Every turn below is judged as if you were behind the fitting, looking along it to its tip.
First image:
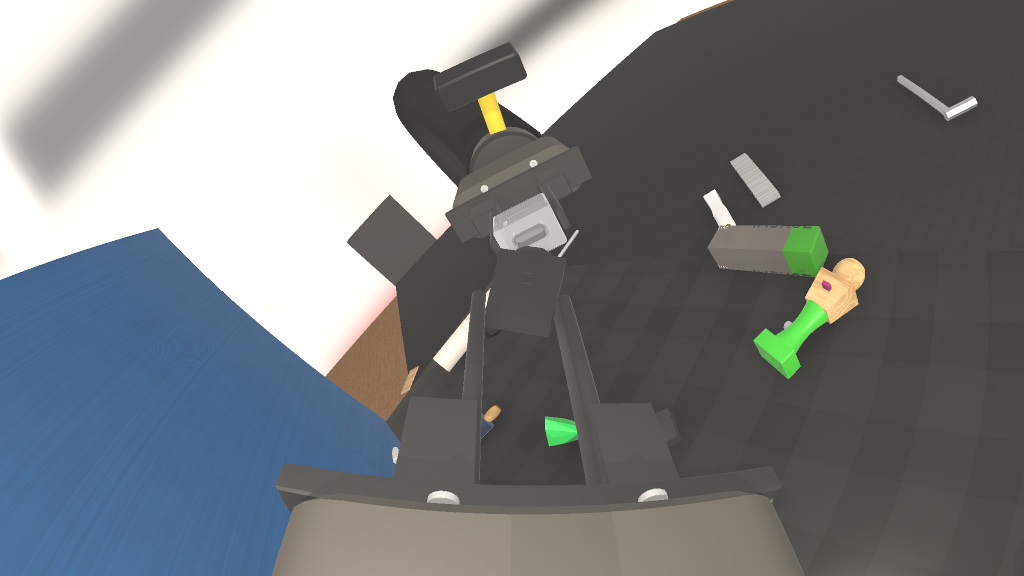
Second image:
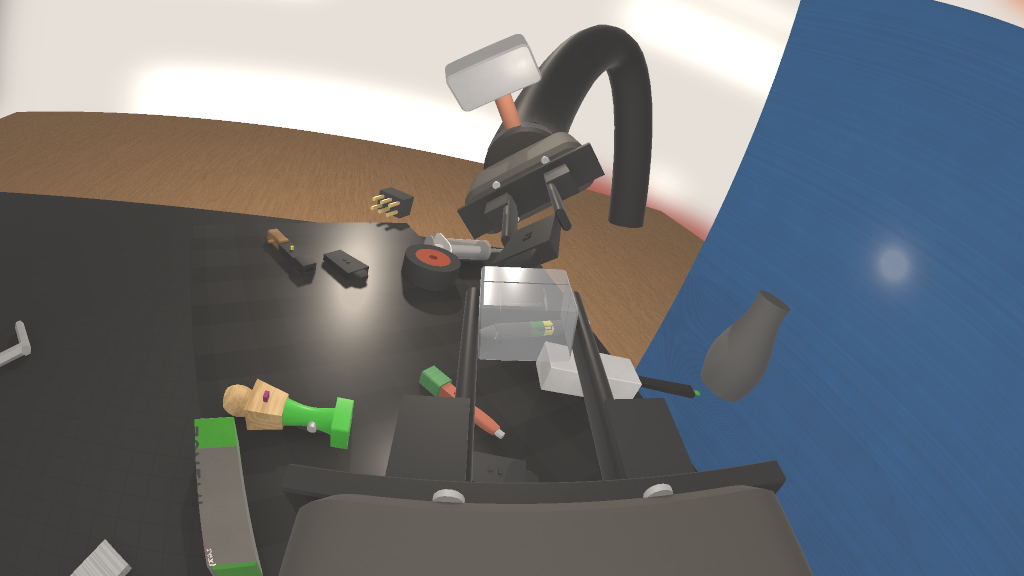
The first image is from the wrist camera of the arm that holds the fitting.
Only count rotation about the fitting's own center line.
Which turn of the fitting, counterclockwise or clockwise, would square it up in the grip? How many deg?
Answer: 0°

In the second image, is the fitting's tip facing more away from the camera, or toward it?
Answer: Toward
